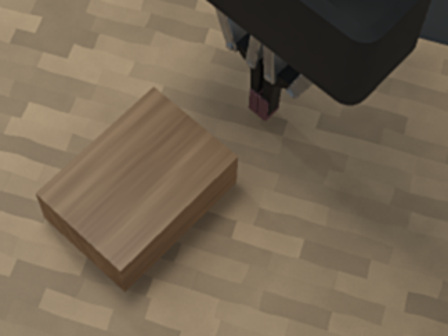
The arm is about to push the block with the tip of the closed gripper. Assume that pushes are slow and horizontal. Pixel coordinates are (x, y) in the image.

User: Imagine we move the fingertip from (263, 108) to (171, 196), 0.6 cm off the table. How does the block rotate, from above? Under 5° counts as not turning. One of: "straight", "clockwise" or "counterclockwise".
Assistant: clockwise
